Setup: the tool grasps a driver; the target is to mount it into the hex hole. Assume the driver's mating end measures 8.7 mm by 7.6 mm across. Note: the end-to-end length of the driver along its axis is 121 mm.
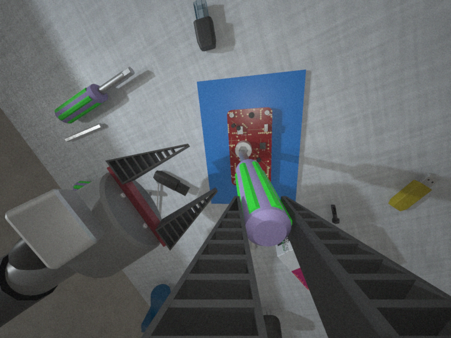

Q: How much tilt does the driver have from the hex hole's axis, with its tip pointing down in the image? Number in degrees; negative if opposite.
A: -1.1
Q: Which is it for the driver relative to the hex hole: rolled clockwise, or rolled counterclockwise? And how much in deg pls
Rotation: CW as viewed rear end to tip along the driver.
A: Unclear from this view: somewhere between 11.0° clockwise and 20.0° counterclockwise. A closer look or another angle would help.
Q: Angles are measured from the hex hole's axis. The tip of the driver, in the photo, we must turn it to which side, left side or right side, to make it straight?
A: right
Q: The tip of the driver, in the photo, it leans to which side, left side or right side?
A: left
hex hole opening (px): x=243, y=150
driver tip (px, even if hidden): x=242, y=152
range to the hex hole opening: 18.5 cm
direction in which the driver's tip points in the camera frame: [0.00, -0.37, 0.93]
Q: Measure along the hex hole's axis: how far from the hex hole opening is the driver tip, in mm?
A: Can't tell exactly when looking along the axis: about 0 to 18 mm. A look from the side would help.
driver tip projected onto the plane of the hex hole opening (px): x=242, y=152
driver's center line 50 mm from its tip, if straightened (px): x=238, y=168
